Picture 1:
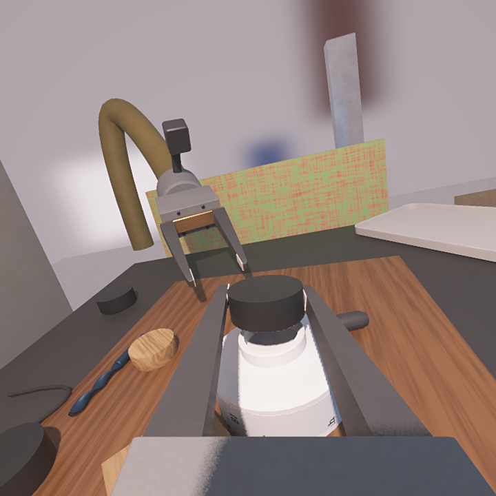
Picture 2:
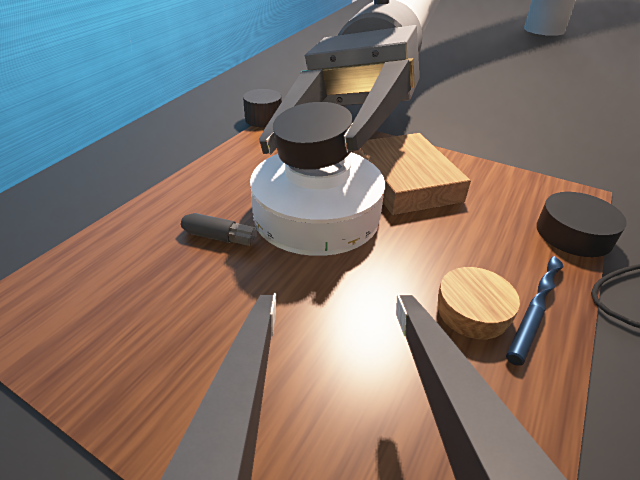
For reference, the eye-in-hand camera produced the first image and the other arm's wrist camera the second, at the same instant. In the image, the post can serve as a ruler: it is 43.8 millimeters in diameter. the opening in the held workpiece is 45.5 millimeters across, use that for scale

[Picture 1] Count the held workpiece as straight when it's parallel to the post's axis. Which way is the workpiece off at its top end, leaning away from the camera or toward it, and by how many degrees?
Away from the camera, 6°

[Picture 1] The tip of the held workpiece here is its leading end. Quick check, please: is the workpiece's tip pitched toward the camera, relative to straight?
Yes

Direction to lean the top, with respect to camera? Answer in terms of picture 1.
Toward the camera.

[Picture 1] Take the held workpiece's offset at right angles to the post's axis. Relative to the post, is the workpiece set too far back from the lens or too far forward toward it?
Too far back from the lens, 4 mm.

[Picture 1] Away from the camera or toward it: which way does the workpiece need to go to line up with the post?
toward

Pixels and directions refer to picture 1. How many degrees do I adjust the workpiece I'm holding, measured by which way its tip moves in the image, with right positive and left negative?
6°

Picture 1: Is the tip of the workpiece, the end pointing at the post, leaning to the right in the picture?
No

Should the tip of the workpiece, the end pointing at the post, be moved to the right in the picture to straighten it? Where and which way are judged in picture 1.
Yes
